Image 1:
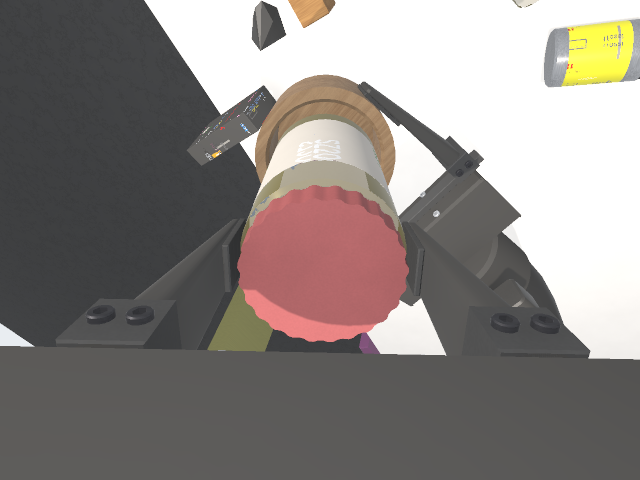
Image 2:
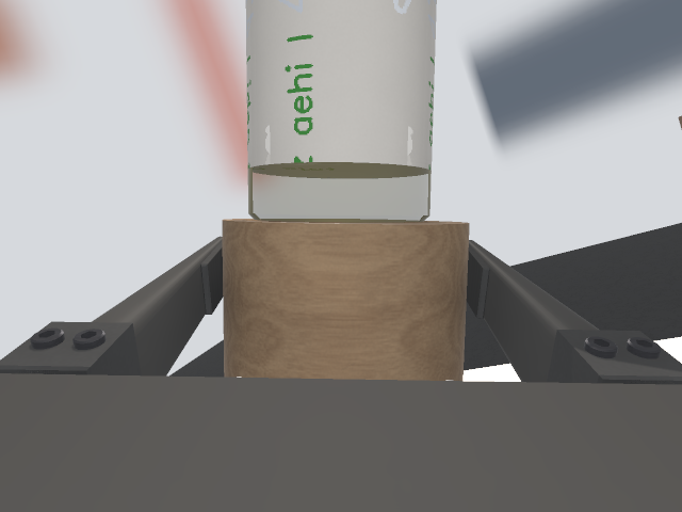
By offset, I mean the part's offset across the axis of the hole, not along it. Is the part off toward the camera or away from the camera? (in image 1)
away from the camera
